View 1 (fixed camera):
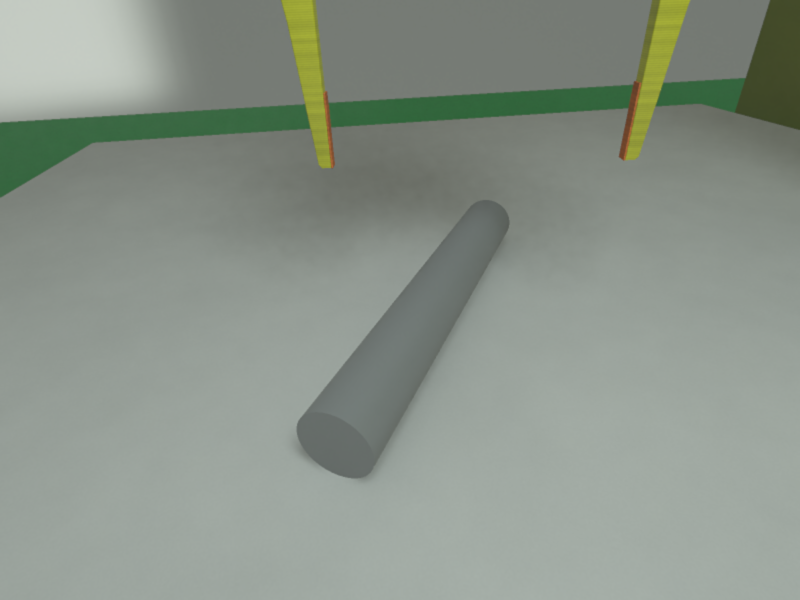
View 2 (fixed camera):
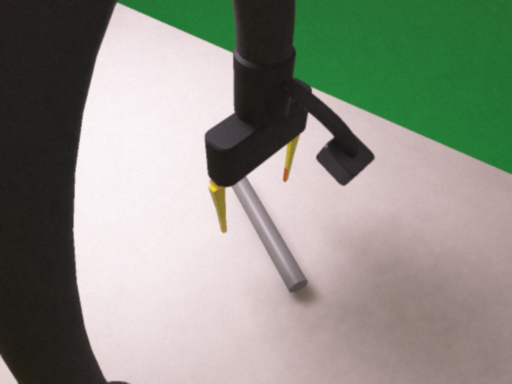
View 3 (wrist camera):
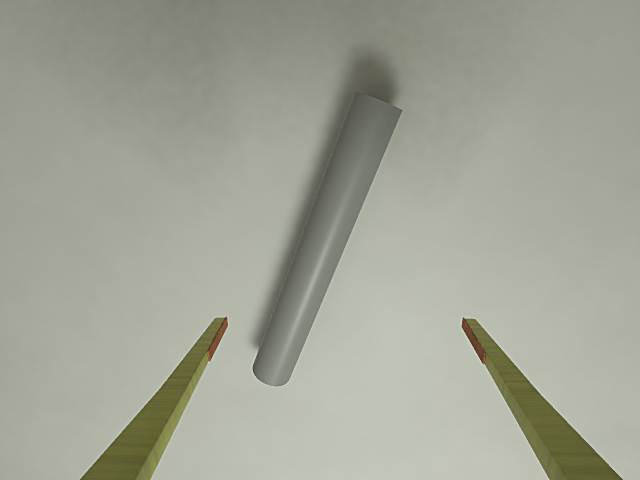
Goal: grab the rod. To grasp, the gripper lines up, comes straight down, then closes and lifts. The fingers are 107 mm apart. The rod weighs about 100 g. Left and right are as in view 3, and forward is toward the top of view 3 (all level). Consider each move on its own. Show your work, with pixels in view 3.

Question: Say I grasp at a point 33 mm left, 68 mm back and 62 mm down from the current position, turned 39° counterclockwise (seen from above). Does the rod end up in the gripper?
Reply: Open fingertips: [235, 396] and [353, 314]
Their height above the table: 16 mm
Way in: clear.
The fingers overlap it by 12 mm from their tips.
They meet a corner or a slope.
That's too steep for friction to hold.
Answer: No

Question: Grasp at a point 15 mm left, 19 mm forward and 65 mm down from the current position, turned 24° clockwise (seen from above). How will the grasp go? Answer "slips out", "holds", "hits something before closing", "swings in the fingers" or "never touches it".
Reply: Open fingertips: [234, 202] and [396, 269]
Their height above the table: 12 mm
Way in: clear.
The fingers overlap it by 15 mm from their tips.
Width at the pads: 27 mm
Once gripped, the pads press on it head-on.
Weight: about 100 g
Center of mass: [317, 254], 10 mm horizontally from the middle of where it's gripped
The pads can hold that.
Answer: holds

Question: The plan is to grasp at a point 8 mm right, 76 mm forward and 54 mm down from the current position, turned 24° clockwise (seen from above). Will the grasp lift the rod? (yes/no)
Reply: Open fingertips: [264, 97] and [450, 180]
Their height above the table: 23 mm
Way in: clear.
The fingers overlap it by 4 mm from their tips.
They meet a corner or a slope.
That's too steep for friction to hold.
Answer: no

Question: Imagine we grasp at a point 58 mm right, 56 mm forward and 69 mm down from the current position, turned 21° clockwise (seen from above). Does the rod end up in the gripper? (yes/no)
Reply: Open fingertips: [358, 141] and [527, 207]
Their height above the table: 8 mm
Way in: a finger hits the rod at [358, 148].
Answer: no

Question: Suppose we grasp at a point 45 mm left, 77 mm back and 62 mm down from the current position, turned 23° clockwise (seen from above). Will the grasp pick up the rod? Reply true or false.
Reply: Open fingertips: [199, 341] and [345, 394]
Their height above the table: 15 mm
Way in: clear.
The fingers overlap it by 12 mm from their tips.
Width at the pads: 26 mm
Once gripped, the pads press on it about 5° from head-on.
Weight: about 100 g
Center of mass: [317, 254], 90 mm horizontally from the middle of where it's gripped
The pads can hold that.
Answer: true

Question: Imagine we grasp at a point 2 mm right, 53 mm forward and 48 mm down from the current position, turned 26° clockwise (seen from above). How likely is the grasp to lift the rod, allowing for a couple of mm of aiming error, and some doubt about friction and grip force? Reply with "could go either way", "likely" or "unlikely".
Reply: Open fingertips: [253, 143] and [435, 228]
Their height above the table: 30 mm
Way in: clear.
Between the pads: nothing. They close 2 mm short of it.
Answer: unlikely

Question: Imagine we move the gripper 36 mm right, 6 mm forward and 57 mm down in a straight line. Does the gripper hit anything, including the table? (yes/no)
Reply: Path of the gripper's tip: [343, 321] to [402, 262]
Height above the table: 77 mm to 20 mm
After 60 mm, a finger hits the rod at [304, 271].
Answer: yes

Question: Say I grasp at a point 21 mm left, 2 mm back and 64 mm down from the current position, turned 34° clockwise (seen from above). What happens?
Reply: Open fingertips: [232, 223] and [377, 311]
Their height above the table: 14 mm
Way in: clear.
The fingers overlap it by 14 mm from their tips.
Width at the pads: 28 mm
Once gripped, the pads press on it about 10° from head-on.
Weight: about 100 g
Center of mass: [317, 254], 12 mm horizontally from the middle of where it's gripped
The pads can hold that.
Answer: It's held firmly, and lifts cleanly.
